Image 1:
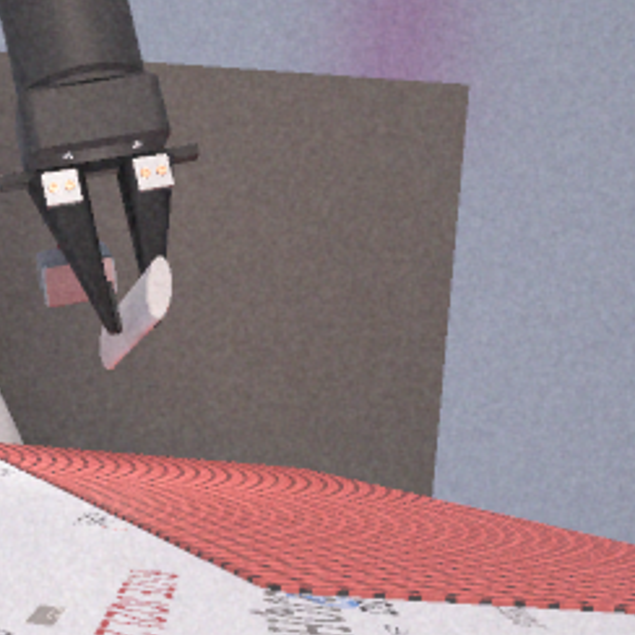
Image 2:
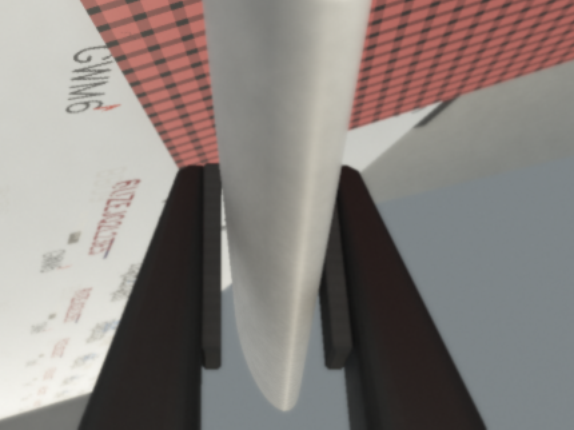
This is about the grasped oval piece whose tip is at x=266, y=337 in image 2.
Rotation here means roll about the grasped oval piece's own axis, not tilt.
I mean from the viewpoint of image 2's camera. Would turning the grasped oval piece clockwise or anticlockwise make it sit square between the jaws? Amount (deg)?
15° clockwise
